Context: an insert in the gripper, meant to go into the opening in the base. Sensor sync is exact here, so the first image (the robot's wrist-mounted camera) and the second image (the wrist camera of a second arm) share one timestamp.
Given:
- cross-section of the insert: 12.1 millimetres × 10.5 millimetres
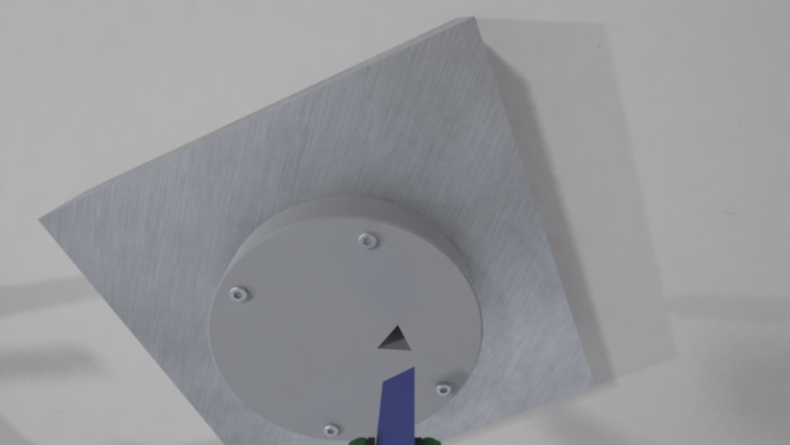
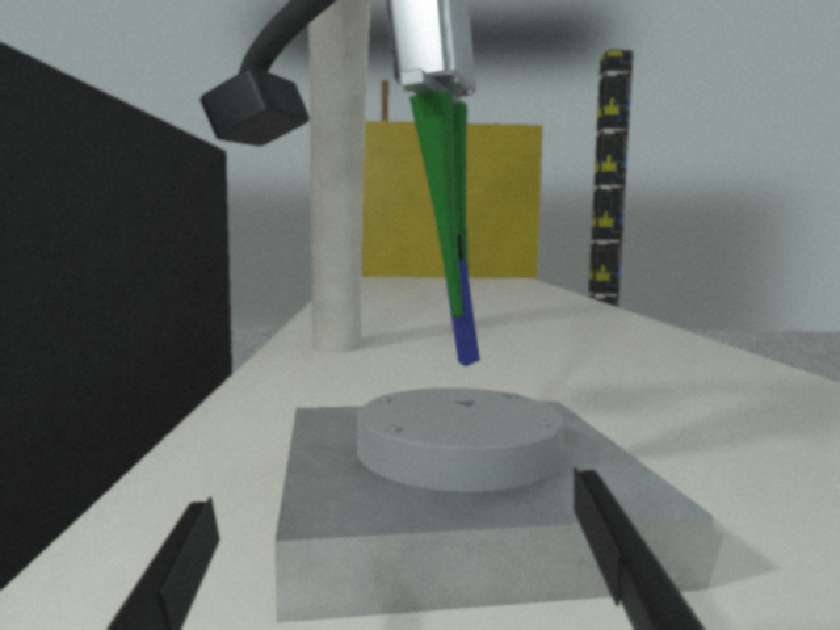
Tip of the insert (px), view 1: (403, 382)
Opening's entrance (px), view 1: (395, 341)
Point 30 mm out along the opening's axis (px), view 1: (400, 402)
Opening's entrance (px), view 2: (466, 403)
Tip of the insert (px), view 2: (468, 363)
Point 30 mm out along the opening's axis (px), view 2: (467, 347)
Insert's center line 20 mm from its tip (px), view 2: (462, 326)
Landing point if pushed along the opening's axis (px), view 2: (467, 402)
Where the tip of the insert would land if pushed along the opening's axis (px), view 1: (399, 341)
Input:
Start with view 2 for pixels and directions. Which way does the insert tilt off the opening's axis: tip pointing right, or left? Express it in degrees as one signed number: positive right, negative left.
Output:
+10
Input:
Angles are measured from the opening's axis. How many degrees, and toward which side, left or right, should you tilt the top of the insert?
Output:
10 degrees, right
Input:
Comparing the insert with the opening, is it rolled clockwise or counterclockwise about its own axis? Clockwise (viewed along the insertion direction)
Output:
Clockwise
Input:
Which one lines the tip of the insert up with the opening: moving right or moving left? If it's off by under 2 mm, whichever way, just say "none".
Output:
none
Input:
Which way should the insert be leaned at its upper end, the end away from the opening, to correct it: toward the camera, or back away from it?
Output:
Back away from it
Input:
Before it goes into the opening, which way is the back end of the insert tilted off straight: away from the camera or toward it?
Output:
The back end is tilted 4° toward the camera.
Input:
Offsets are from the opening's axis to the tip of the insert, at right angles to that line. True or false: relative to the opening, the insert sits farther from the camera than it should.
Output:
True
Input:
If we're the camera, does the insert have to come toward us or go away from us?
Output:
toward us
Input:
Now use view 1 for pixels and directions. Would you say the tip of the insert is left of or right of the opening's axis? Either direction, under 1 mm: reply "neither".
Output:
Right
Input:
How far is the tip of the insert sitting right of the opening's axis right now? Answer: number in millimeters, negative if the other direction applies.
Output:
+1.7
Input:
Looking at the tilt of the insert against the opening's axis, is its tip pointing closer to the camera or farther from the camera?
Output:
Farther
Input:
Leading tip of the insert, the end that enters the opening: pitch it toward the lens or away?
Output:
Toward the lens
